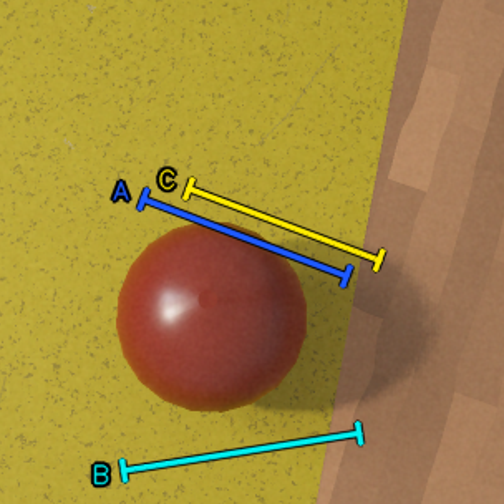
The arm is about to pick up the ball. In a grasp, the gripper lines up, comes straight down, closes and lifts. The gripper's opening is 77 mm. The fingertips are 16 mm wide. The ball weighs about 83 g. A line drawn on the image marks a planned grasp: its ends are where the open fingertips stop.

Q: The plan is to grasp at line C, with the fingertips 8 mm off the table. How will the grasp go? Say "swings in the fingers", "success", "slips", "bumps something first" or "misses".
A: misses
